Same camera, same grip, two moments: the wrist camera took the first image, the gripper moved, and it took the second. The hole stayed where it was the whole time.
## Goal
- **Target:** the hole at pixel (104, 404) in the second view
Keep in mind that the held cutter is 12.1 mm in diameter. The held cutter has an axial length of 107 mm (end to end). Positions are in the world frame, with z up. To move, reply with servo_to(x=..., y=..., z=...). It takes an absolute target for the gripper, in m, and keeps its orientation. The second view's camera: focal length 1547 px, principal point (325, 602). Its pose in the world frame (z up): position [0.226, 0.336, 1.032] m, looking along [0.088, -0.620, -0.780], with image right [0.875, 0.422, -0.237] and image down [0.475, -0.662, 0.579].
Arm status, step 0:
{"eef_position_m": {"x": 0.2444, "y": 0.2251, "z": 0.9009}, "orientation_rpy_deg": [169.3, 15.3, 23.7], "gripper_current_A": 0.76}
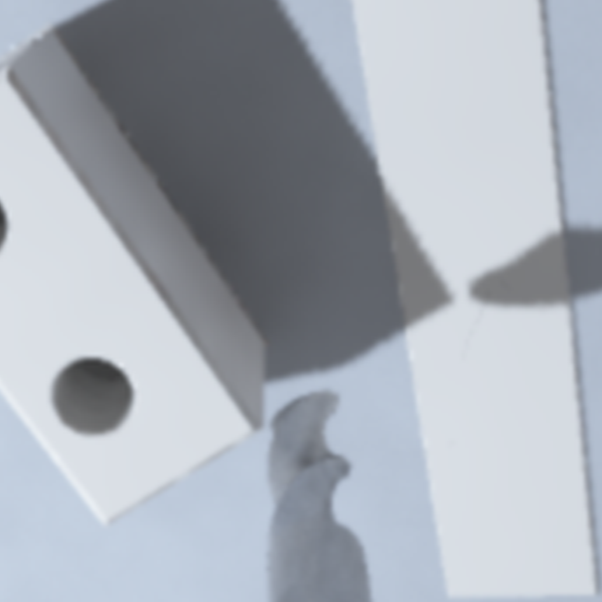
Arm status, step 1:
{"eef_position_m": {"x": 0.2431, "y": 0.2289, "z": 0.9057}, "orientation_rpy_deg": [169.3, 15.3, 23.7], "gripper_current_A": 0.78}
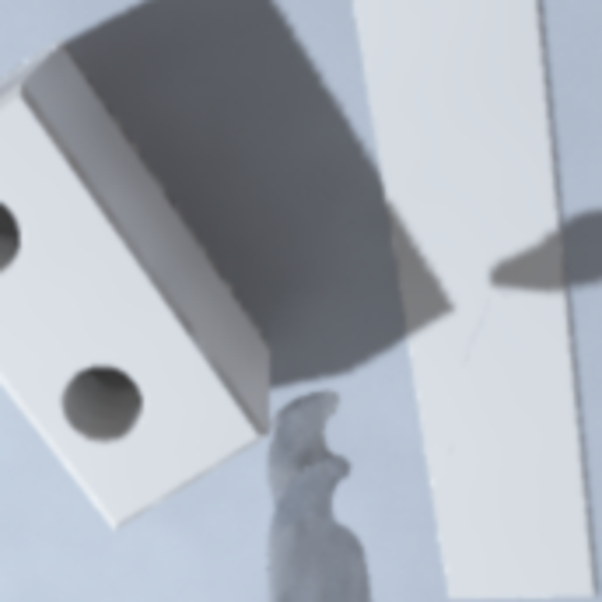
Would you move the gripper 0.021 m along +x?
servo_to(x=0.2641, y=0.2289, z=0.9057)
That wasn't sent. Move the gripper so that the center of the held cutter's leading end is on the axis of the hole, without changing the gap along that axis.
servo_to(x=0.2153, y=0.2156, z=0.9143)
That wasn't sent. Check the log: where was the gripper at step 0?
{"x": 0.2444, "y": 0.2251, "z": 0.9009}
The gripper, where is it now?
{"x": 0.2431, "y": 0.2289, "z": 0.9057}
